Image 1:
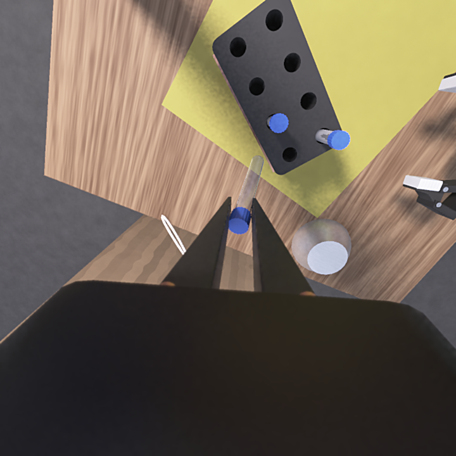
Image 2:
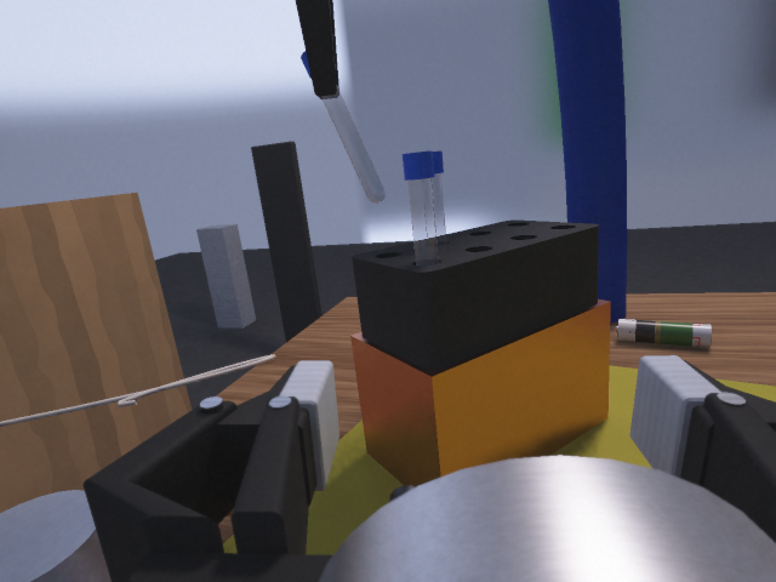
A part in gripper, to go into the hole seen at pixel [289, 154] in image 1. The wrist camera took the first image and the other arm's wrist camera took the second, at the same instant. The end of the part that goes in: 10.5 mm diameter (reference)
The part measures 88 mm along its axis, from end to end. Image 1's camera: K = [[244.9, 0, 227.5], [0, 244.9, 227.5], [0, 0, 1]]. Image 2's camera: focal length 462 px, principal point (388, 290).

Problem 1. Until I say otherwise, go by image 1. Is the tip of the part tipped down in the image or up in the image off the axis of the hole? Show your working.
Tip at (258, 158)
50 mm back along its center line: (248, 191)
If it were straight, that would be at (259, 170)
The difference has a component of 22.5 px down in the image
At about 1.44 px/mm, that's 22.5 / 1.44 = 15.6 mm
Its rear end leans asin(15.6 / 50) = 18° that way, so its tip points up in the image
Answer: up
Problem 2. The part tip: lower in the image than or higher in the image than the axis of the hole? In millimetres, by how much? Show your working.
Tip at (258, 158), hole at (289, 154)
Gap along the axis ≈ 25.0 mm
Pushed straight in, it lands at (257, 154)
Its miss has a component of 0.6 px down in the image
Scale that way ≈ 1.1 px/mm
Offset = 0.6 / 1.1 = 0.5 mm
Answer: lower, 0.5 mm
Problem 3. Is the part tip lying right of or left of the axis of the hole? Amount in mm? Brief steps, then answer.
Tip at (258, 158), hole at (289, 154)
Gap along the axis ≈ 25.0 mm
Pushed straight in, it lands at (257, 154)
Its miss has a component of 31.7 px left
Scale that way ≈ 1.07 px/mm
Offset = 31.7 / 1.07 = 29.6 mm
Answer: left, 29.6 mm
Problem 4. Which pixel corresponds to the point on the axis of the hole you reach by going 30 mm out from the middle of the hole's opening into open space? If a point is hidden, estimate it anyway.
(294, 159)
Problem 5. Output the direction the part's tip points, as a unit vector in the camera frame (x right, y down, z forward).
[0.23, -0.66, 0.71]
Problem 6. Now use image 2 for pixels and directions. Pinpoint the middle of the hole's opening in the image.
(388, 255)
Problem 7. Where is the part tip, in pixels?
(379, 202)
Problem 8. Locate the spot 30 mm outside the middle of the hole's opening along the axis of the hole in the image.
(381, 196)
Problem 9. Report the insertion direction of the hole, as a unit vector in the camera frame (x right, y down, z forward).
[0.11, 0.96, 0.27]
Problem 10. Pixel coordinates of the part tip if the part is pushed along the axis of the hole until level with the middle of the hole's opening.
(384, 245)
